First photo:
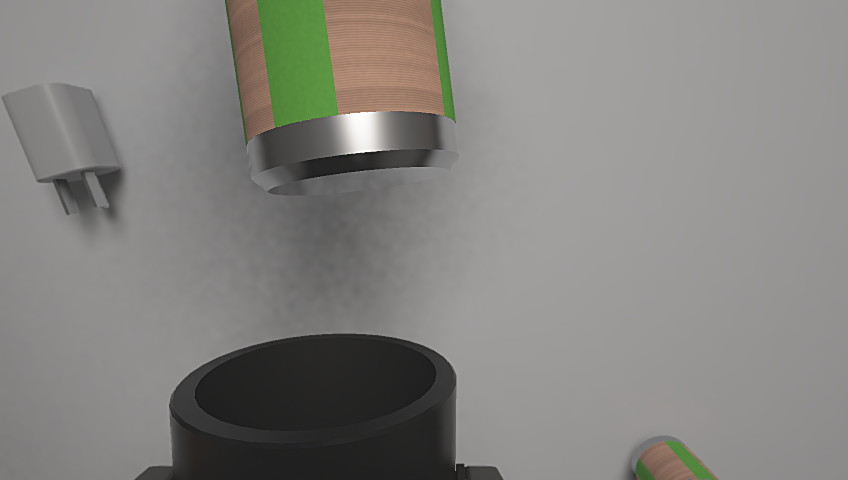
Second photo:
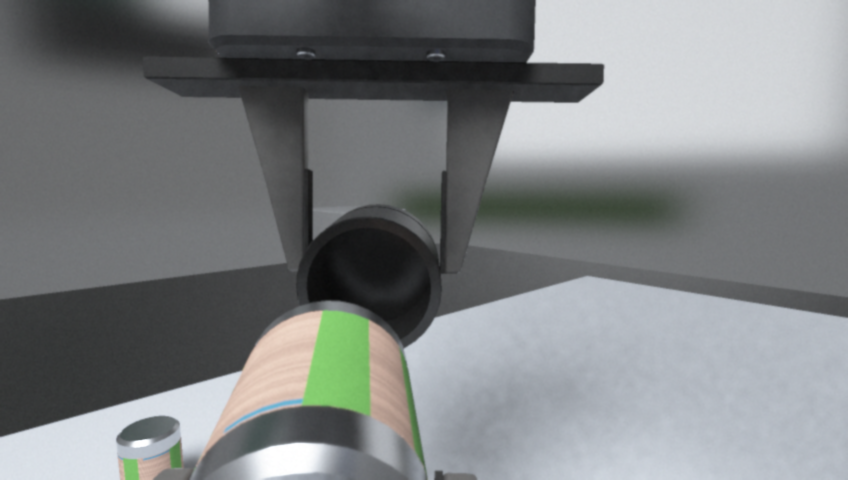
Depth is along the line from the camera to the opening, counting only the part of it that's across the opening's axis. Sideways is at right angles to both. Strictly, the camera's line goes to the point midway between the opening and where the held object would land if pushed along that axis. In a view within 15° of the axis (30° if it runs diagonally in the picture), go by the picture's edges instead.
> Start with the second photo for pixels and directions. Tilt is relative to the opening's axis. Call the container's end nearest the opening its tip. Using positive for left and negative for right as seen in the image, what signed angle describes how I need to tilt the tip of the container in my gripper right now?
-8°
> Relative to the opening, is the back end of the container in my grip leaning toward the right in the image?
Yes
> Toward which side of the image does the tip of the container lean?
Left
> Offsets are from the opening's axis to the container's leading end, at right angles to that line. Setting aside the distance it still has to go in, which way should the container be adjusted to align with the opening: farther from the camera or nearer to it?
Nearer
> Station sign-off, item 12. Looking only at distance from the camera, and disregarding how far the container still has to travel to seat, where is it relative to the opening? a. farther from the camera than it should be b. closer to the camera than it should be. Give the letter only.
a
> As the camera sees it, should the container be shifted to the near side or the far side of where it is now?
the near side
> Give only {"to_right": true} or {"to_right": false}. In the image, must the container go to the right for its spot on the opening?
{"to_right": true}
